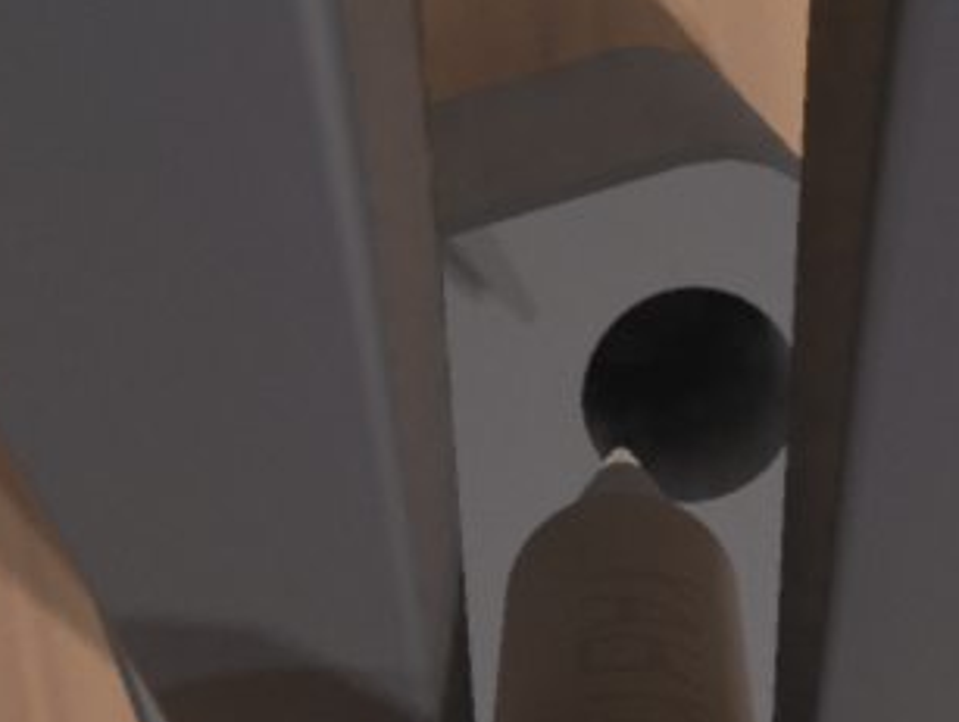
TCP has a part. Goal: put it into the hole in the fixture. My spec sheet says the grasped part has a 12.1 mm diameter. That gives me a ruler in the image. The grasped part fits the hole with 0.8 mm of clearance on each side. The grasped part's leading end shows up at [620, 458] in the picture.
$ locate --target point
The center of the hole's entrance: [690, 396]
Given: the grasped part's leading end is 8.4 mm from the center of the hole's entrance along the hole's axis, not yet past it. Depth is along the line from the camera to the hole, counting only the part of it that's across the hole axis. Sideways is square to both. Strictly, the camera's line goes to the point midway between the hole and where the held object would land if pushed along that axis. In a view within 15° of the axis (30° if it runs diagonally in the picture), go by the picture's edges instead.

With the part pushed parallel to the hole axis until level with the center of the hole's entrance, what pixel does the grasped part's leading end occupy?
[605, 421]

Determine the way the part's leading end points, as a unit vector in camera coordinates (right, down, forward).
[0.00, -0.42, 0.91]

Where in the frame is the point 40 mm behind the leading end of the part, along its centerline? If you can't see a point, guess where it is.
[623, 692]
